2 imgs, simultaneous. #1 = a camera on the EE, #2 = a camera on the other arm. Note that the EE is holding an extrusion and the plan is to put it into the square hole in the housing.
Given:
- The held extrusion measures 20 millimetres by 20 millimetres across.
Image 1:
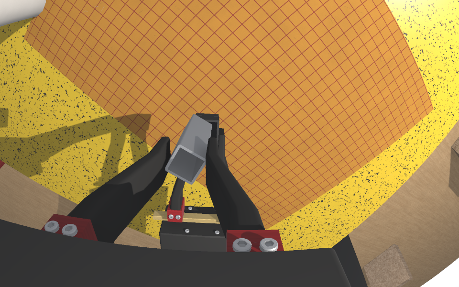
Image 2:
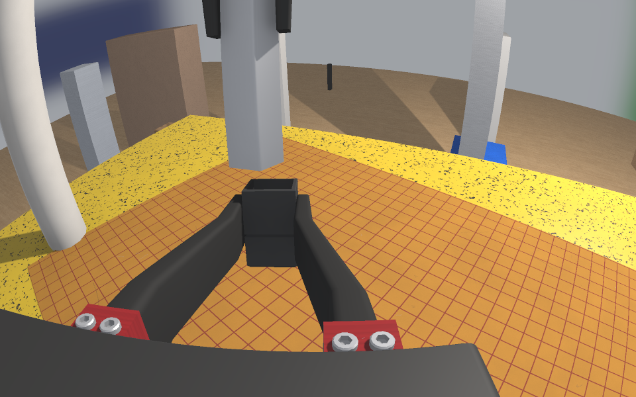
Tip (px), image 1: (197, 128)
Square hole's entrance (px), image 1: (205, 132)
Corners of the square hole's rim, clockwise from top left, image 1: (195, 121), (217, 122), (216, 143), (194, 142)
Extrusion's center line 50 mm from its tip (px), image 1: (191, 147)
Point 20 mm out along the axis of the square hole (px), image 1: (205, 137)
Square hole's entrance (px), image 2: (271, 184)
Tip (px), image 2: (256, 164)
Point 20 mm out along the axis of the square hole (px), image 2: (270, 142)
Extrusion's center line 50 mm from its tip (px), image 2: (250, 60)
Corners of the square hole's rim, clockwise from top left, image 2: (253, 179), (293, 179), (291, 189), (246, 189)
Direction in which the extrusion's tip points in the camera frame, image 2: [0.03, 0.94, 0.34]
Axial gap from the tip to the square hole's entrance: 9 mm
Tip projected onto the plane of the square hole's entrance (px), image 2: (257, 181)
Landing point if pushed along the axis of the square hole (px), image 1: (198, 126)

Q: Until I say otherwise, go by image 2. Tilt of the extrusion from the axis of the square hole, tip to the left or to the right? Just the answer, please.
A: Right

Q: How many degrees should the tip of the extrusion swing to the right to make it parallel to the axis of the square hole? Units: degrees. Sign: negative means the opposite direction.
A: -2

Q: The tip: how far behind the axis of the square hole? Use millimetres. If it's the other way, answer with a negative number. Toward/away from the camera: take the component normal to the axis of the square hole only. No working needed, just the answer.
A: 6

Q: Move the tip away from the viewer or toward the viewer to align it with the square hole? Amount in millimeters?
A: Toward, 6 mm

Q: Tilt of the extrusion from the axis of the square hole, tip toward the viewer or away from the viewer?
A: Away

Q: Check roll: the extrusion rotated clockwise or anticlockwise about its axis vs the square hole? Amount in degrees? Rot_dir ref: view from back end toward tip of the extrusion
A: Clockwise, 29°

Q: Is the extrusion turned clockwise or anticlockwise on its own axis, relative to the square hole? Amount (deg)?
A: Clockwise, 29°

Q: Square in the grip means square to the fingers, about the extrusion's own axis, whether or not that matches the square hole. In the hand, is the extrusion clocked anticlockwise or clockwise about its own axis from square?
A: Clockwise

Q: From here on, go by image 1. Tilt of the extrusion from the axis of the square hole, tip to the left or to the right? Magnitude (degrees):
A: Right, 2°

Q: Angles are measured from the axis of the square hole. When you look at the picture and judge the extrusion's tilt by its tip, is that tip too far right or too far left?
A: The tip is too far right.

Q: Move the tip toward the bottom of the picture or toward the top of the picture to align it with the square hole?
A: Down
